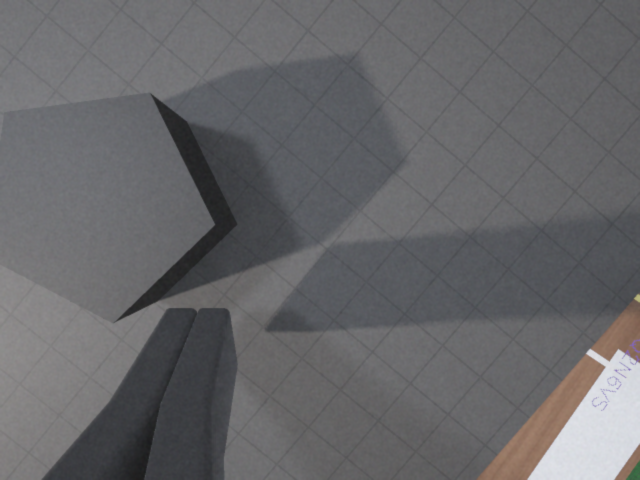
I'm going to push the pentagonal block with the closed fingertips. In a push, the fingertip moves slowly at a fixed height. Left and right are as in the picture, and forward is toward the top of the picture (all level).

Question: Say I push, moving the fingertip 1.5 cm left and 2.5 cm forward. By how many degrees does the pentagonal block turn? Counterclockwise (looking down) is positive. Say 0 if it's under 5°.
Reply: 0

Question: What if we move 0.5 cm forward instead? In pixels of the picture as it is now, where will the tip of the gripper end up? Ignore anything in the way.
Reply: (203, 321)

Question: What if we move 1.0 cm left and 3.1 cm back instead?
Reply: (169, 443)
